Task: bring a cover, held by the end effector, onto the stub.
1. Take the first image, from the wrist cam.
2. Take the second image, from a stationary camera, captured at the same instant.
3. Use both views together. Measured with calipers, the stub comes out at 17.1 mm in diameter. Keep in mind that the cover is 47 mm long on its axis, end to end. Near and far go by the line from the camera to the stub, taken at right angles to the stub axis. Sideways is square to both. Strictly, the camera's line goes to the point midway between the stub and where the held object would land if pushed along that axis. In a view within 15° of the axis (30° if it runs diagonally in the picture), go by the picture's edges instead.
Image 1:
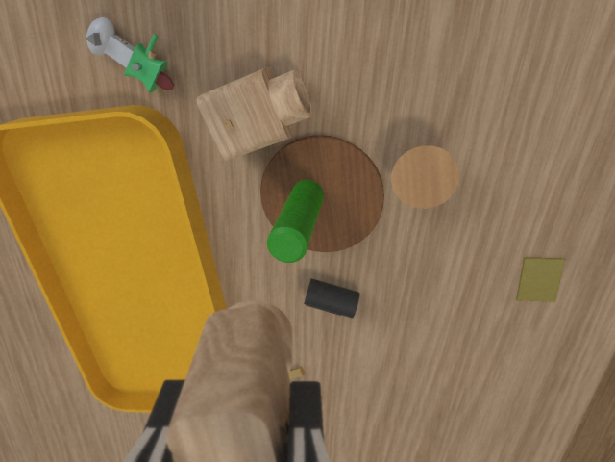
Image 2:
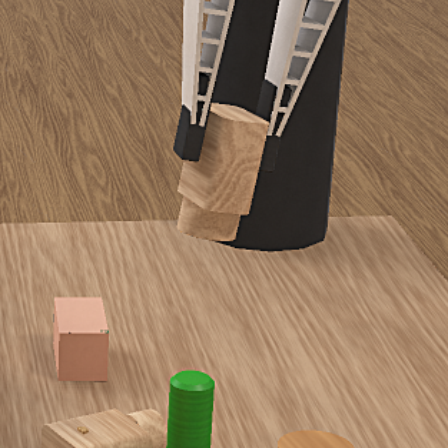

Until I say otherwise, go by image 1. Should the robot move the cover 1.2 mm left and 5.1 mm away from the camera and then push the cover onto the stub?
No. Tilt the cover's rear end 8° left and 8° away from the camera, pivoting on its leading end. Then make that move, and slide it straight on.
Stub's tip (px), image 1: (285, 247)
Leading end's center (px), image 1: (254, 332)
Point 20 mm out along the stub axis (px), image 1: (275, 273)
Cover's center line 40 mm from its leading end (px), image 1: (235, 450)
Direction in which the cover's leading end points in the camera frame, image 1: [-0.02, -0.38, 0.92]
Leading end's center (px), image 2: (205, 233)
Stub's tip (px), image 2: (192, 377)
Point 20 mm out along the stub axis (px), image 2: (195, 330)
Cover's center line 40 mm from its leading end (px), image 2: (228, 130)
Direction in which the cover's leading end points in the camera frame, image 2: [-0.14, 0.94, 0.30]
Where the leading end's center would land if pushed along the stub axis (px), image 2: (197, 372)
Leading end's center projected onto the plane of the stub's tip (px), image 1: (292, 238)

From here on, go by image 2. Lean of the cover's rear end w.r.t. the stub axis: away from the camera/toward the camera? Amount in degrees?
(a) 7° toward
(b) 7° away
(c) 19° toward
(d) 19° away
b

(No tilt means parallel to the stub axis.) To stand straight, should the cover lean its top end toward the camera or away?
toward
